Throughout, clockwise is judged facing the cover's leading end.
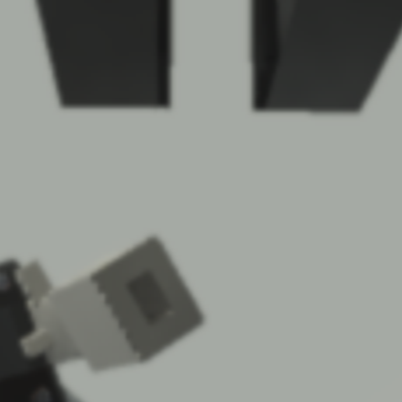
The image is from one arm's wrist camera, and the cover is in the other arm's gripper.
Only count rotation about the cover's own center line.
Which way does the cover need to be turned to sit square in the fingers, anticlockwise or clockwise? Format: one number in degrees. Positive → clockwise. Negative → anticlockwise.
+12.2
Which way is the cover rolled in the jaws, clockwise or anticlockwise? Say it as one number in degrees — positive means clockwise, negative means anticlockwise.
-12.2
